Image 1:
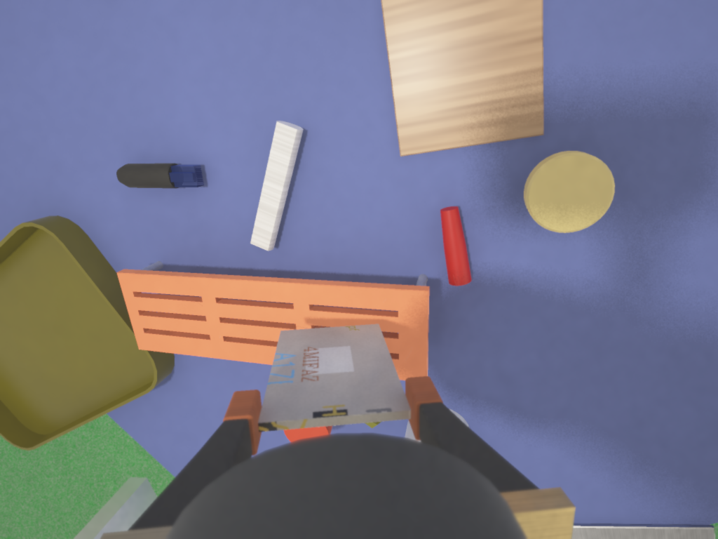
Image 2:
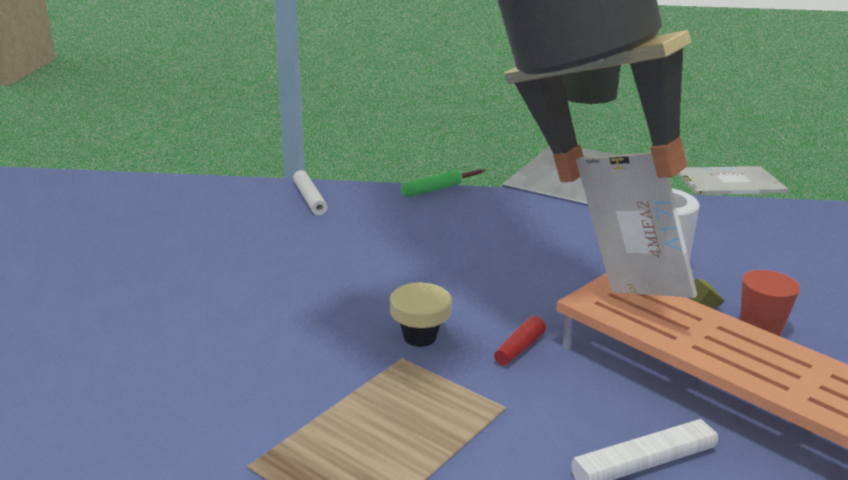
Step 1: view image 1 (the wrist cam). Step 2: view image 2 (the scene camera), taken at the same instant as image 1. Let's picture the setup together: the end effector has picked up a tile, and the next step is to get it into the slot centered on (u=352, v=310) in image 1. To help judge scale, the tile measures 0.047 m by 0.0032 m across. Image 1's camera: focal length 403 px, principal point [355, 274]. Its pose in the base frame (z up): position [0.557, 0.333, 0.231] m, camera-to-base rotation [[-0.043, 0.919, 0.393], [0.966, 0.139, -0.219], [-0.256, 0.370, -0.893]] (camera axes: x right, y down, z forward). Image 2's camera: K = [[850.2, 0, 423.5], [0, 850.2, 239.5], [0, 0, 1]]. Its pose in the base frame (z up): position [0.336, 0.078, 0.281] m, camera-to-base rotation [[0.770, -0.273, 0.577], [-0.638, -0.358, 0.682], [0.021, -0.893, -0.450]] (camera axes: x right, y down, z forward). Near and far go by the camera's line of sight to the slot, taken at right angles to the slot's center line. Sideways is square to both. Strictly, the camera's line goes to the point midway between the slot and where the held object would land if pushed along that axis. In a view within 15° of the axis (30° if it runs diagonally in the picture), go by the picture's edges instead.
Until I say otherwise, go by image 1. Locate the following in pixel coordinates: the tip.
[330, 330]

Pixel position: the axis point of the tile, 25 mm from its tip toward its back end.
[331, 352]

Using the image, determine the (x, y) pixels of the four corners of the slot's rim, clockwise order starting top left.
[308, 304], [398, 310], [398, 317], [309, 310]

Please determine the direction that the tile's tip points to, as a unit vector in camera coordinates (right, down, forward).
[-0.08, -0.25, 0.96]

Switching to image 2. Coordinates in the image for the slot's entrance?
[634, 319]

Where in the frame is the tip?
[652, 293]

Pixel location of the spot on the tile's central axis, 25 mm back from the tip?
[641, 247]

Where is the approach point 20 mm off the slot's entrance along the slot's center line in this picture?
[639, 285]

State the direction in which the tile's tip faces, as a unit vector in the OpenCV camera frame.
[0.30, 0.91, 0.28]

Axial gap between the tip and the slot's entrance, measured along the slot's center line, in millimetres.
17.2 mm

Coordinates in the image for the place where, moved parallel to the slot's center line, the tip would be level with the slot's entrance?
[648, 323]

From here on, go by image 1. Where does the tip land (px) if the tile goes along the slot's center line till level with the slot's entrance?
[340, 313]

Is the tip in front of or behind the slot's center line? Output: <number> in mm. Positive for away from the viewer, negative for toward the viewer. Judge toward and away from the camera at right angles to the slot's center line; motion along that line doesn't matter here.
5.4

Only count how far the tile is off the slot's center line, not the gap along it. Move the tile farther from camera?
No

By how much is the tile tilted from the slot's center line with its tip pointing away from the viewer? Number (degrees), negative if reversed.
16.5

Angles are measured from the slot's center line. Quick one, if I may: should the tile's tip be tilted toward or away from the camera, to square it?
Toward

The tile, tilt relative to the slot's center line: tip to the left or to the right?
left

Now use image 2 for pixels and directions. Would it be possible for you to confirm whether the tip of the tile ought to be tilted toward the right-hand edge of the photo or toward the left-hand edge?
It ought to be tilted toward the left-hand edge.

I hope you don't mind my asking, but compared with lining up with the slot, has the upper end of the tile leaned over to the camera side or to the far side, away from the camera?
Far side

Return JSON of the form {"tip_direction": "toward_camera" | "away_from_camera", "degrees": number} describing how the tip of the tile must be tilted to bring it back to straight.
{"tip_direction": "away_from_camera", "degrees": 3.2}
